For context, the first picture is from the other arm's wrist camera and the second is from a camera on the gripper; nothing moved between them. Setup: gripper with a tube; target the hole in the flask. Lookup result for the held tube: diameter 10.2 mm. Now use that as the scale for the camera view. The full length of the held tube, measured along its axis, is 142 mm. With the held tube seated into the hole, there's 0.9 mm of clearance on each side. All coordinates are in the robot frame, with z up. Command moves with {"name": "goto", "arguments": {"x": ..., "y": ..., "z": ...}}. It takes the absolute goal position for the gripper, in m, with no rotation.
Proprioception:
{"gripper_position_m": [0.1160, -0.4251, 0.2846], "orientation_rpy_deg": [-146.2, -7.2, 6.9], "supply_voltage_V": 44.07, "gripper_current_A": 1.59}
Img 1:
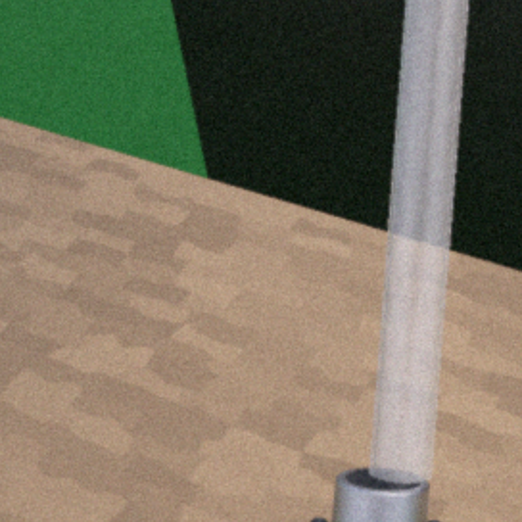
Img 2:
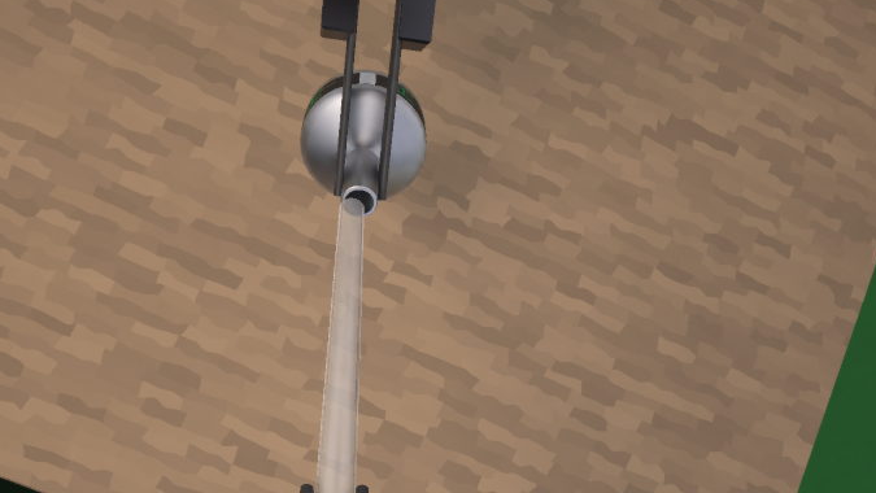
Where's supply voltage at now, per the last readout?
44.07 V
